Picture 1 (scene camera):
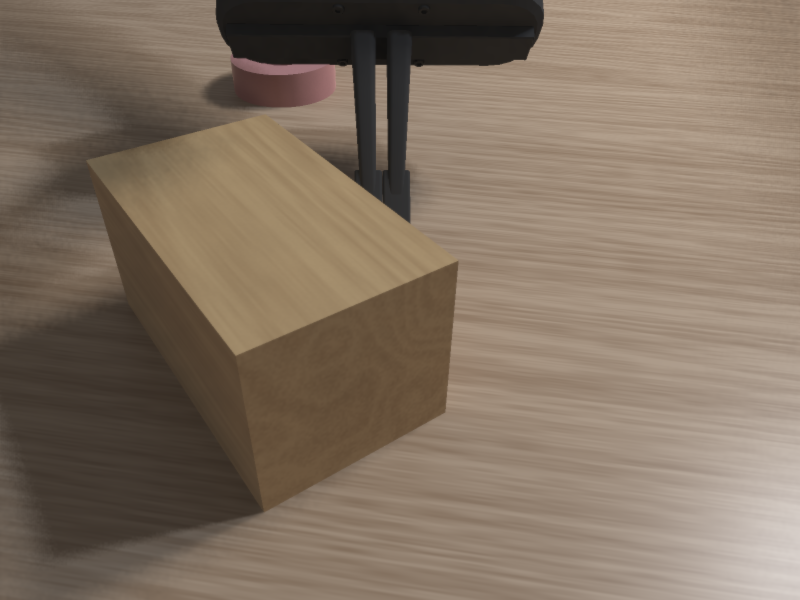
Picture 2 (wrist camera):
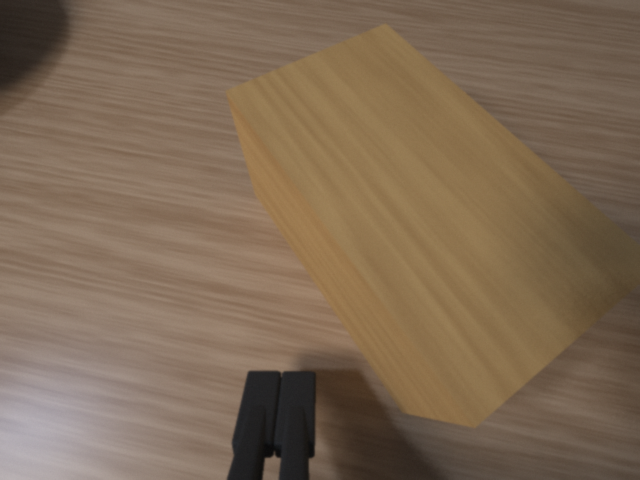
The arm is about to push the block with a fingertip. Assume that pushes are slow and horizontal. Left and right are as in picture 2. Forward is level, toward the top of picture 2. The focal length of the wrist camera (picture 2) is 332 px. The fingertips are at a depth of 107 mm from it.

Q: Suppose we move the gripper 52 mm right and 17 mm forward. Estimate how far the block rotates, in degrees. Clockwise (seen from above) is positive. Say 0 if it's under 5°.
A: -25
